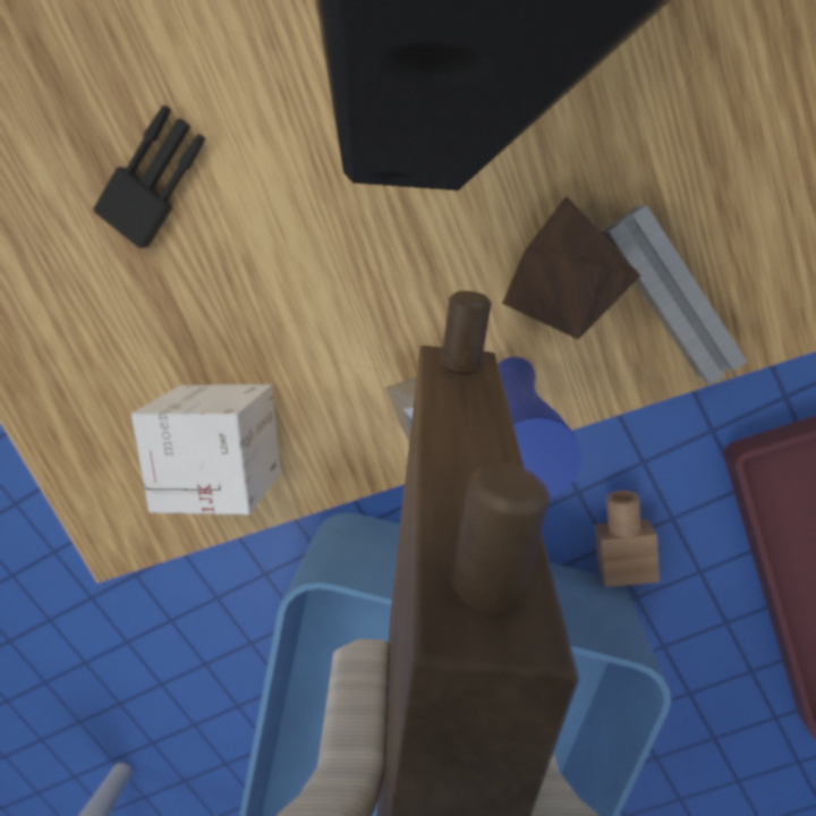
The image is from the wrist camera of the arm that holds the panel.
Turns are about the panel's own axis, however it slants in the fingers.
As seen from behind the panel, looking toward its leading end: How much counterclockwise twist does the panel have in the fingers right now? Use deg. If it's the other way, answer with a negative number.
1

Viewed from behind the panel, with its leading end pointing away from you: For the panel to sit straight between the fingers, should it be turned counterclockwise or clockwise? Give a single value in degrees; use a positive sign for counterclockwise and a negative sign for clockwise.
-1

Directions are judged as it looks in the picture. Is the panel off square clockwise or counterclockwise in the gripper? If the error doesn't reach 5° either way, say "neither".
neither

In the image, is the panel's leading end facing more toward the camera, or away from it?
Toward
